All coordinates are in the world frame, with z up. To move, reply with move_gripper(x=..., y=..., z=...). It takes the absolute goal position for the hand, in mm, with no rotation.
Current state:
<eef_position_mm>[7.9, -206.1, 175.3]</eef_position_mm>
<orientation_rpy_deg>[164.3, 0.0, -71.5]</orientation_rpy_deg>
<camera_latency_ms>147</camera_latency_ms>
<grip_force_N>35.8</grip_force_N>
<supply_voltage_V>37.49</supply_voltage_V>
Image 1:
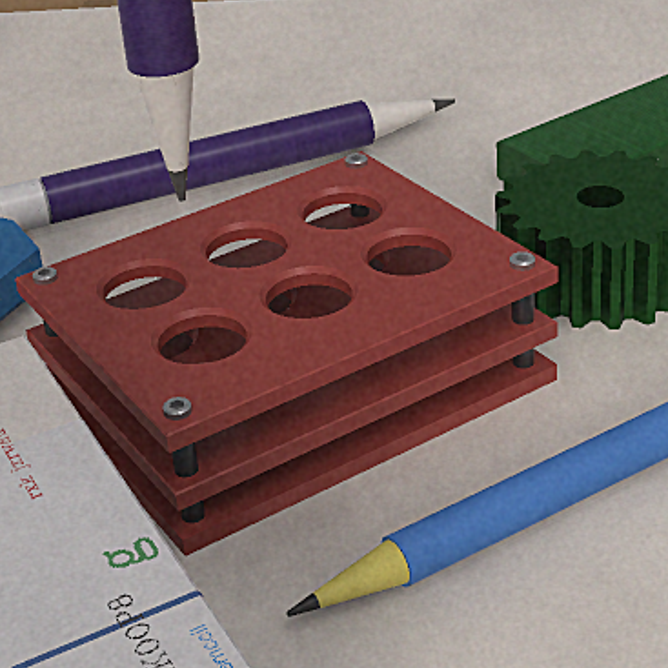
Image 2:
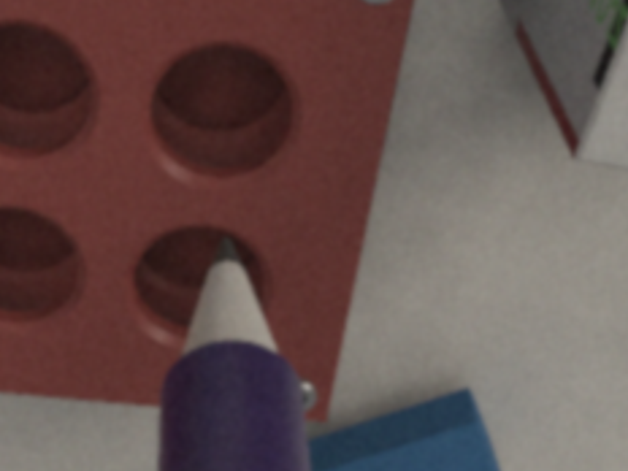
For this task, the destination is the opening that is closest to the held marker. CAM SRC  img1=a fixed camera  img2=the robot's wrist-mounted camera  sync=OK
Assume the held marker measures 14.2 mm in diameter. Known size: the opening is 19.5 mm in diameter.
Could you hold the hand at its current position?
move_gripper(x=7.9, y=-206.1, z=175.3)
